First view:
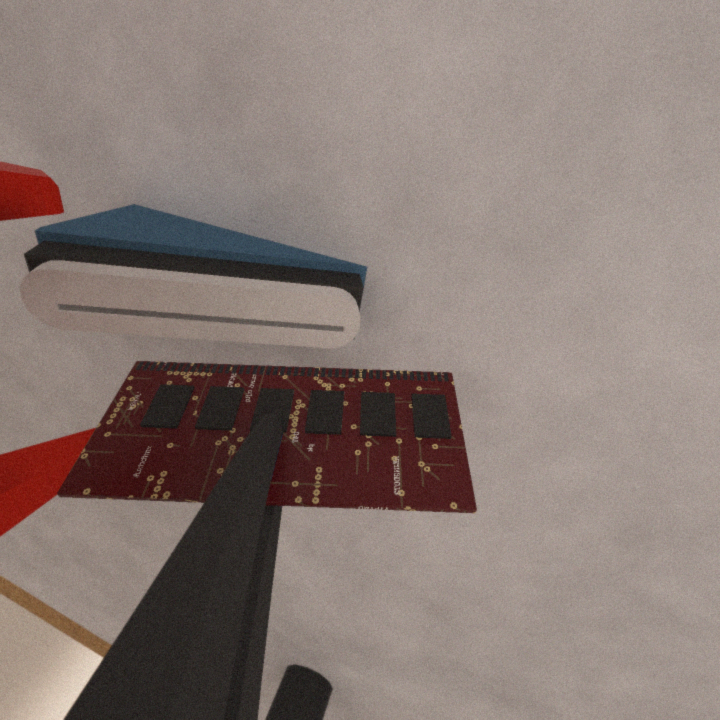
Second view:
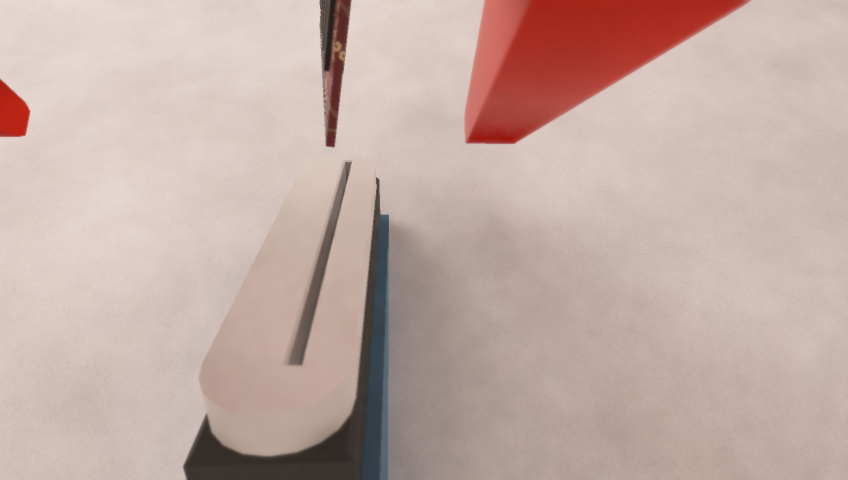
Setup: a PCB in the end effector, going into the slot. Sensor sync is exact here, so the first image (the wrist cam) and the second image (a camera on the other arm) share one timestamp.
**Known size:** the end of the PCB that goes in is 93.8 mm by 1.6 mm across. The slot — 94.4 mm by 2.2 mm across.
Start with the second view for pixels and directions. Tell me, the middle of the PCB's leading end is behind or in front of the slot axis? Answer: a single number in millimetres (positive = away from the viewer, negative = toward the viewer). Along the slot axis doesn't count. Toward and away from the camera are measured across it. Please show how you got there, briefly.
The second view: leading end at (324, 69), slot at (331, 225)
The first view: leading end at (294, 367), slot at (209, 319)
Let g be the gap along the axis, d the offset away from the second view's camera, and s the offset to the right in the second view
s ≈ 1.4 mm
In the second view it looks 39.2 mm out along the axis: 0.91 g + 0.42 d = 39.2
In the first view it looks 27.0 mm across the axis (right is positive): 0.89 d + 0.46 s = 27.0
Solving: g = 29.4 mm, d = 29.6 mm
Answer: 29.6
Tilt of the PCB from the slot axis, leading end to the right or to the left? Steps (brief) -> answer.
Leading end at (324, 69)
10 mm back along its center line: (328, 27)
If it were straight, that would be at (321, 25)
The difference has a component of 6.9 px to the right
At about 4.19 px/mm, that's 6.9 / 4.19 = 1.6 mm
Its rear end leans asin(1.6 / 10) = 9° that way, so its leading end points to the left
Answer: Left
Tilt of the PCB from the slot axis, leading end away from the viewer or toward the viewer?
Away
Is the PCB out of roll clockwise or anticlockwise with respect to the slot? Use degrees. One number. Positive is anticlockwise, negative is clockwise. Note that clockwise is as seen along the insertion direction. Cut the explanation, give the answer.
8
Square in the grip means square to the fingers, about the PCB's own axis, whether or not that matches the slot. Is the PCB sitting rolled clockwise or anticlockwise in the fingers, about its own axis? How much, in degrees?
Clockwise, 1°
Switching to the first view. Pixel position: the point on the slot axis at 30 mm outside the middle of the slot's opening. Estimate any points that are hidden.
(190, 370)
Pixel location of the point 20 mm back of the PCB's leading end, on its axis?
(283, 421)
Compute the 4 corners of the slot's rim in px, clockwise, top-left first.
(63, 305), (338, 327), (338, 332), (64, 310)
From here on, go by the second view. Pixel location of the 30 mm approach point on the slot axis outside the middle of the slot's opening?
(320, 89)
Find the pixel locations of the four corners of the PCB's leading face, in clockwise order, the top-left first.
(319, 27), (324, 28), (334, 142), (325, 141)
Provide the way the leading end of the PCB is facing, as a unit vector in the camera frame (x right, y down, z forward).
[-0.19, 0.82, 0.54]
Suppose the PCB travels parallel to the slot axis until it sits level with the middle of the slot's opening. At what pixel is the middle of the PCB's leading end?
(333, 180)
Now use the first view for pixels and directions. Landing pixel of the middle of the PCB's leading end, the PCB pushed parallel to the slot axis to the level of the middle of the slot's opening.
(295, 319)
